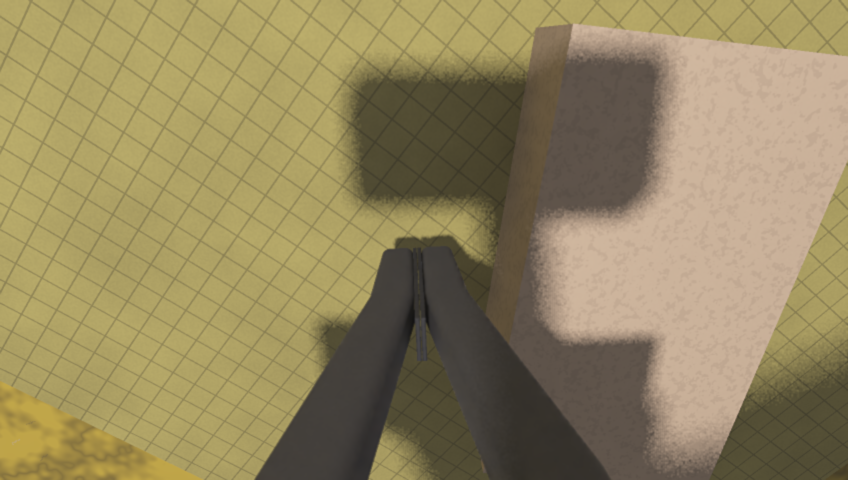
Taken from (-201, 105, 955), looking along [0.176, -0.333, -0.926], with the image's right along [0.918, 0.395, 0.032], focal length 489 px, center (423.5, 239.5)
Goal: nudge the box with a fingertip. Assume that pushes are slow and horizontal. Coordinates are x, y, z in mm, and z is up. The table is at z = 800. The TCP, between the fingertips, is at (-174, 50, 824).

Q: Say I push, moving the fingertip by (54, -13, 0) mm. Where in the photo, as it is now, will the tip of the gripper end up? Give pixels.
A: (556, 355)

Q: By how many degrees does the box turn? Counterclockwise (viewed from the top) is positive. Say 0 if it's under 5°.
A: 23
